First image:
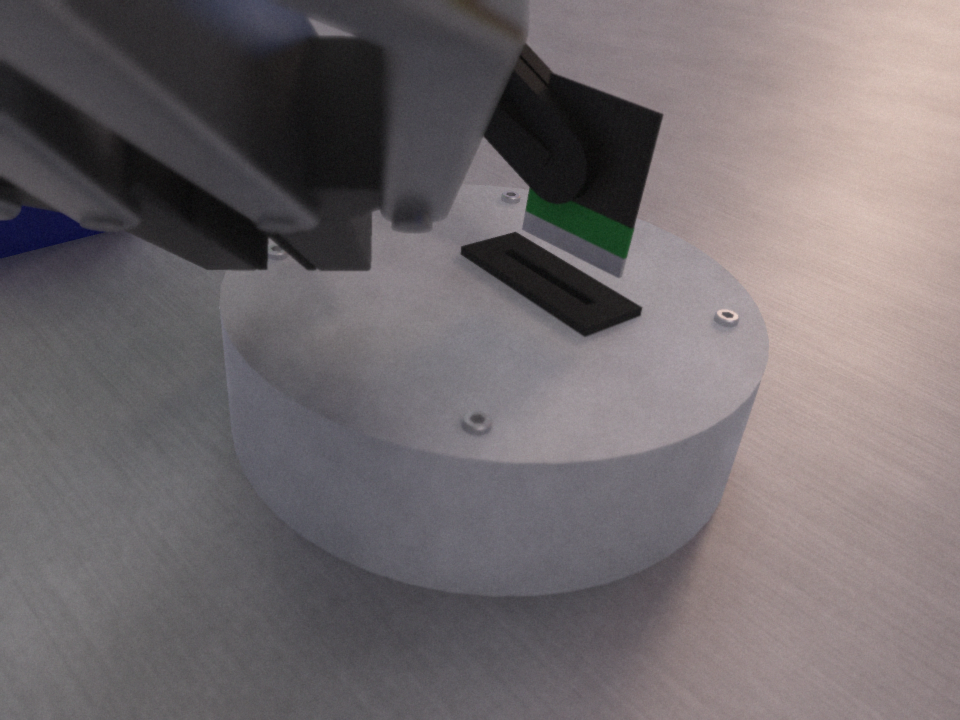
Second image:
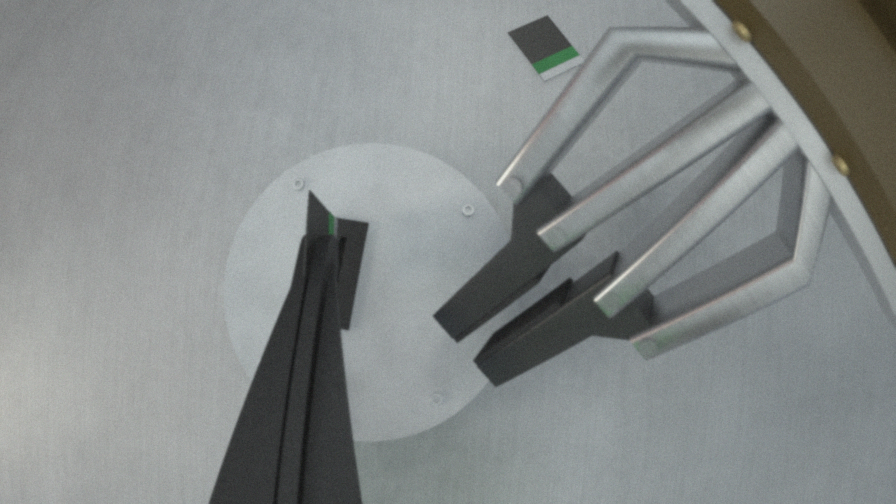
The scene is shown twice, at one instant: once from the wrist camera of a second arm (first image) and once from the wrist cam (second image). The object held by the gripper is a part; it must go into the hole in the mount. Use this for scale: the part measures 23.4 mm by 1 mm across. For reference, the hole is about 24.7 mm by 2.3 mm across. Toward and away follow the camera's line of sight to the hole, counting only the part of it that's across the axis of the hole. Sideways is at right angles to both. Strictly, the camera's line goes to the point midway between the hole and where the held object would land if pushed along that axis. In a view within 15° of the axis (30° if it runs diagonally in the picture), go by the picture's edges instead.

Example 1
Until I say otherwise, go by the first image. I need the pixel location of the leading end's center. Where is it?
(570, 252)
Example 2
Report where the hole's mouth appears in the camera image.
(547, 275)
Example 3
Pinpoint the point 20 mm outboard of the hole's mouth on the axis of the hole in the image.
(562, 180)
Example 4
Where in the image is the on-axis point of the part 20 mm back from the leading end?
(591, 152)
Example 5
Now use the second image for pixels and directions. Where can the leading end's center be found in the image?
(334, 254)
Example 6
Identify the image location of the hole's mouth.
(336, 272)
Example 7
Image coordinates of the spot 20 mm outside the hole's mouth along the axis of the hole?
(321, 263)
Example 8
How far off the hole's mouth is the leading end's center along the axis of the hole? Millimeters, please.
7.3 mm
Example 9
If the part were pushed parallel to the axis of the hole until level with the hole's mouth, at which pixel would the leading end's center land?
(339, 258)
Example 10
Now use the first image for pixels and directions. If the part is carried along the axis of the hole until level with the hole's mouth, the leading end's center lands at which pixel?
(564, 285)
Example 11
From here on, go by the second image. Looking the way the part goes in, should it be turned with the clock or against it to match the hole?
With it
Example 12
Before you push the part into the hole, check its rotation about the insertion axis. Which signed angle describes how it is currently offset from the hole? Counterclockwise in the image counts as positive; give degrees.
+9°
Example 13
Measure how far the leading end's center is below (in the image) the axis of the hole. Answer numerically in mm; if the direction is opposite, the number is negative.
-4.6
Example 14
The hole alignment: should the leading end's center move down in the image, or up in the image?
Down
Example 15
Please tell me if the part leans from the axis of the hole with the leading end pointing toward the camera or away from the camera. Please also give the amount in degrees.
Toward, 2°
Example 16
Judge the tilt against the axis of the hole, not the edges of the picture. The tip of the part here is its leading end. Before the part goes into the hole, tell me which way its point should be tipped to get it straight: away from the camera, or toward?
Away
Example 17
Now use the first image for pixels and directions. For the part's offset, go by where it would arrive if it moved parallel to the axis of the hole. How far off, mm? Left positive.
-3.6 mm
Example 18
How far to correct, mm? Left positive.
3.6 mm
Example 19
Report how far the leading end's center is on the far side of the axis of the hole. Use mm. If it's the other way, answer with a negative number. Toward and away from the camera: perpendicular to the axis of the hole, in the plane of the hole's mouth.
-3.3
